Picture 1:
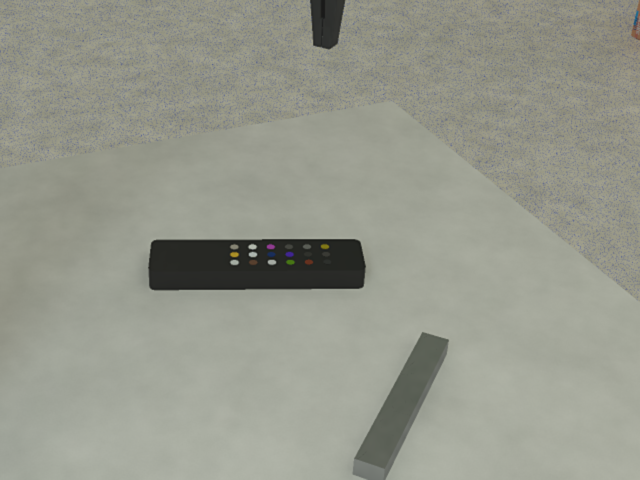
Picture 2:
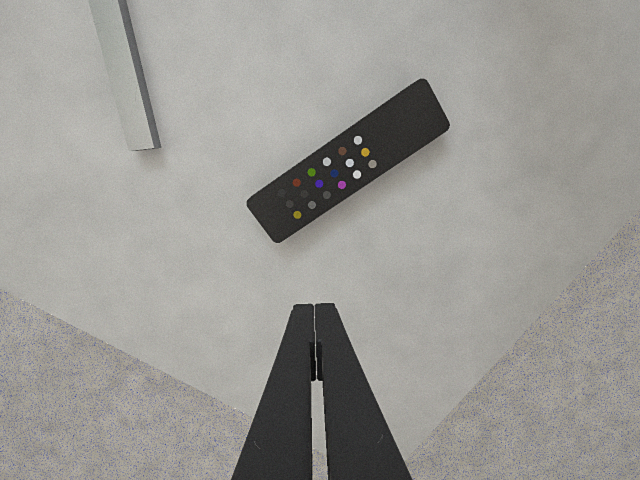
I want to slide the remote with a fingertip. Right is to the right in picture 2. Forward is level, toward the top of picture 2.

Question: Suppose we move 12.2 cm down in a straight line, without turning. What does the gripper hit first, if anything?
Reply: Nothing
